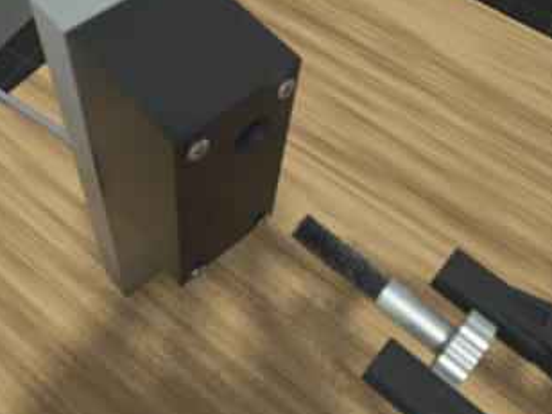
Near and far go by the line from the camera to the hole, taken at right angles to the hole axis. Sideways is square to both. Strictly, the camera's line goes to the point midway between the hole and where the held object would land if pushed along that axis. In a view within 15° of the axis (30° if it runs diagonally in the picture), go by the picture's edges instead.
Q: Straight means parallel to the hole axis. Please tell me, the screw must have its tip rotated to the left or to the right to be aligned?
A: To the right.
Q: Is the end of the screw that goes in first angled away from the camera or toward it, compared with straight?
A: toward
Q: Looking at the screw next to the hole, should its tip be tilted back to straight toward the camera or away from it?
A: Its tip should be tilted back away from the camera.
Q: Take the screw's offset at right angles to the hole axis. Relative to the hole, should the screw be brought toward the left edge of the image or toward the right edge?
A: It should be brought toward the right edge.
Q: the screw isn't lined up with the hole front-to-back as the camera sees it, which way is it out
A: back, away from the camera
